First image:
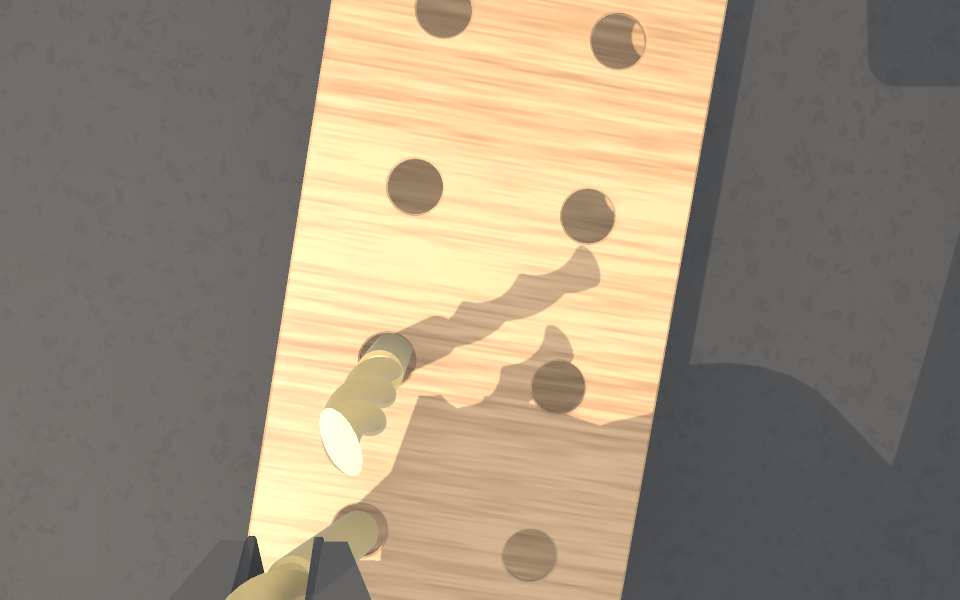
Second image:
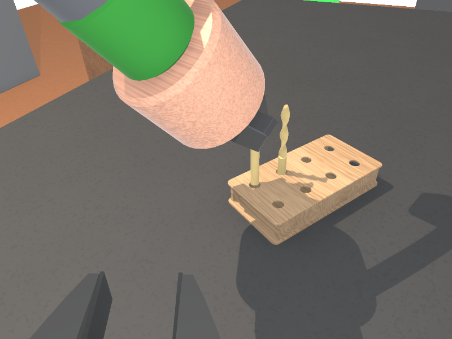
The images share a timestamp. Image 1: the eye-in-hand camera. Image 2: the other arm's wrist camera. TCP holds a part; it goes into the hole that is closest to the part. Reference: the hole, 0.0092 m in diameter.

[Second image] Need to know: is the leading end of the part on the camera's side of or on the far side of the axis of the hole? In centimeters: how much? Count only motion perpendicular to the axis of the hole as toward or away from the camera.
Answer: 0.01 cm to the far side
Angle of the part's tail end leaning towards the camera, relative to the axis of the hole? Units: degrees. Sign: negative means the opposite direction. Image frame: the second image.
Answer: -10.8
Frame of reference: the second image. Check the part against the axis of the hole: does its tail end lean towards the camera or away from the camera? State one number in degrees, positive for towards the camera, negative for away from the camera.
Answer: -10.8
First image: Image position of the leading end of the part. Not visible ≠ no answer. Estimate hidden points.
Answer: [358, 531]
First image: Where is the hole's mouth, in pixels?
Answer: [359, 530]
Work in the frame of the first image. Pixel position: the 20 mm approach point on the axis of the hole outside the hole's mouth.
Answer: [345, 574]
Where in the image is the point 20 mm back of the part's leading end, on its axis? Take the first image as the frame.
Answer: [327, 556]
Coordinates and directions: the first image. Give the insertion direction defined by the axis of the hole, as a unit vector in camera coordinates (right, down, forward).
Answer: [-0.04, -0.06, 1.00]
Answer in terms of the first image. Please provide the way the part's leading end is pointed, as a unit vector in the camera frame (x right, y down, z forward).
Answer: [0.09, 0.08, 0.99]
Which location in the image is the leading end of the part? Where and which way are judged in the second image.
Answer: [254, 184]
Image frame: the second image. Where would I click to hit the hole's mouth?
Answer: [254, 184]
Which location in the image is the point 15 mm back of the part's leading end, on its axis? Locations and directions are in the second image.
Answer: [254, 167]
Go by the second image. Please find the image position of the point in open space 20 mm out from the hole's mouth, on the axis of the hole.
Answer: [254, 165]
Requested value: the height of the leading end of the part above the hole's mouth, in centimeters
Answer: 0.07
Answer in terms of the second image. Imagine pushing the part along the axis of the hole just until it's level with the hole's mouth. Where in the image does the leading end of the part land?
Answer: [254, 184]
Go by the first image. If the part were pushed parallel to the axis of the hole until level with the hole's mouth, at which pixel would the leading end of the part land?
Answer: [359, 530]
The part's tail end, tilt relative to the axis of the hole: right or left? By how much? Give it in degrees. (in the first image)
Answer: 9.3° left
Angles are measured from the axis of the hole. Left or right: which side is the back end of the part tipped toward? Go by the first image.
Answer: Left
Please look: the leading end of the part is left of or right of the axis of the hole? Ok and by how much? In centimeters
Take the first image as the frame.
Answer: 0.01 cm left
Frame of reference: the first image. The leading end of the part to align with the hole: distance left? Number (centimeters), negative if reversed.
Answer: -0.01
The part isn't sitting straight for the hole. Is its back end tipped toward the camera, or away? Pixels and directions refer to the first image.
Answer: Toward
